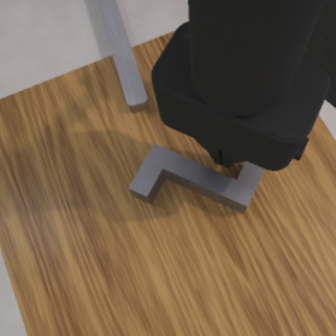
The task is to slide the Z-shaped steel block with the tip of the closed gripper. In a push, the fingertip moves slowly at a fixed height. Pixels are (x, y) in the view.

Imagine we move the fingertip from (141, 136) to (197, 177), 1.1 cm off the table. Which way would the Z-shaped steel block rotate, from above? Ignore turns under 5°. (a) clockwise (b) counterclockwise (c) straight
c
